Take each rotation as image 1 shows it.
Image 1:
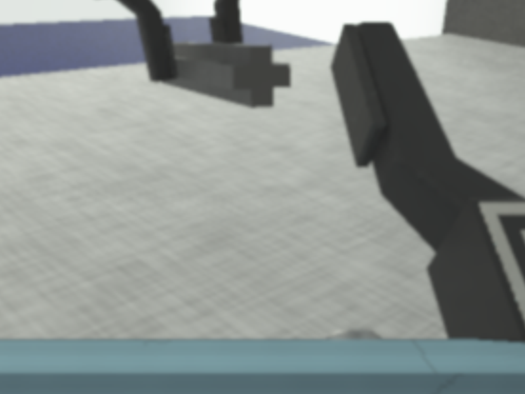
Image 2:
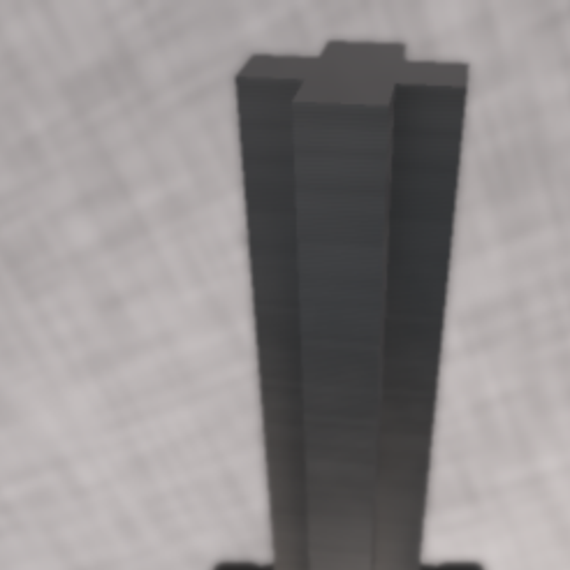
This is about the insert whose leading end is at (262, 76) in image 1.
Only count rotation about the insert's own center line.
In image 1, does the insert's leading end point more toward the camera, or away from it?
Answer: Toward
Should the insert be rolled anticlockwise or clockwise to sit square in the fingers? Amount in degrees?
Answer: Anticlockwise, 7.2 degrees
